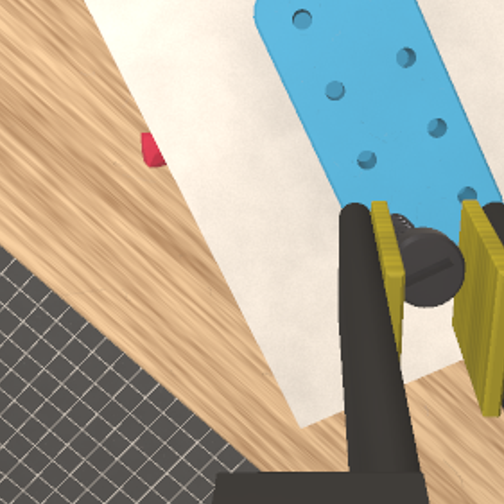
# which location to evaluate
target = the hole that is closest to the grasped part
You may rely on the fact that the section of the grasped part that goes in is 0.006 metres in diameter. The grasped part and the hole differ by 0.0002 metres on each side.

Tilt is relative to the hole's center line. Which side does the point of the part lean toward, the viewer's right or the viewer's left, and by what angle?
The viewer's left, 2.7°
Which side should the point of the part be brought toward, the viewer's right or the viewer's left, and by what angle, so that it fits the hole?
The viewer's right, 2.7°
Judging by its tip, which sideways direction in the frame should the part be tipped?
Right
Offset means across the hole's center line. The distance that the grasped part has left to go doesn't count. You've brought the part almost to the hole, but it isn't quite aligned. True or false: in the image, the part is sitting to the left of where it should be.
True
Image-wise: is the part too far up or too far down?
Too far up
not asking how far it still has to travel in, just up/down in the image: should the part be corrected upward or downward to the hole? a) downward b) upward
a
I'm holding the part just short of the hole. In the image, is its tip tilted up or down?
Down
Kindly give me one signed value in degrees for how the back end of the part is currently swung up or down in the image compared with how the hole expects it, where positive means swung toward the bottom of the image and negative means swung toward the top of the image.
-1.9°
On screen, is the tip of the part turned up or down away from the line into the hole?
down
